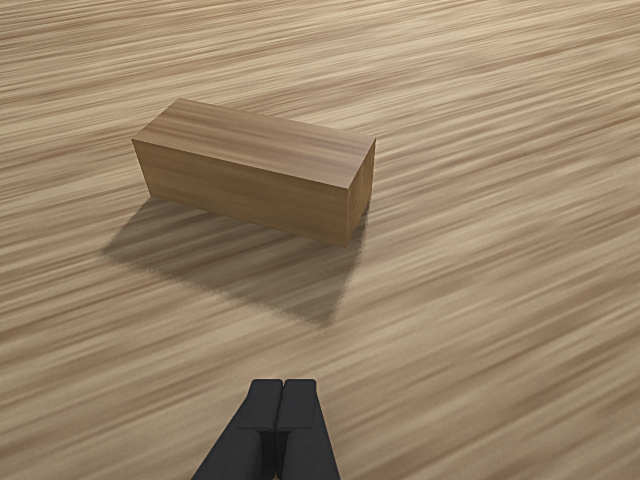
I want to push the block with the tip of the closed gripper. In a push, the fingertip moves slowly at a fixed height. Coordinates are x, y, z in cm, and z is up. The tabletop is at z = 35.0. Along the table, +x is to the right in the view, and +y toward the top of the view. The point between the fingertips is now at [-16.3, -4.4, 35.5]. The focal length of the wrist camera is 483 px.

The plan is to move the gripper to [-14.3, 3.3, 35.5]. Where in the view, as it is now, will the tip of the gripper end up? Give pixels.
[353, 193]

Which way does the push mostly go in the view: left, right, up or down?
up

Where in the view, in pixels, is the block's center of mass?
[257, 168]

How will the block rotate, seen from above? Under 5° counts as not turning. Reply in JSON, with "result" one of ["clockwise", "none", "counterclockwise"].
{"result": "counterclockwise"}
